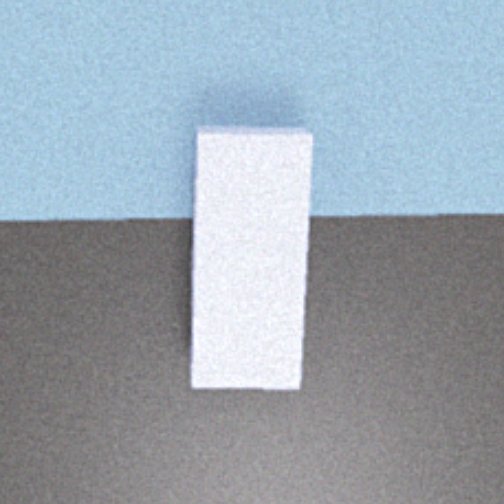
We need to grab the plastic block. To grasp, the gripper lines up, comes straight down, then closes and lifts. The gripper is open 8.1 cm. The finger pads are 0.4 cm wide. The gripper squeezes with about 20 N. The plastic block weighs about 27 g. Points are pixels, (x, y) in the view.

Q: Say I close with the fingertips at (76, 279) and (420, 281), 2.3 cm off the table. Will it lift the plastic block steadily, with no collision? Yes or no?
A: No
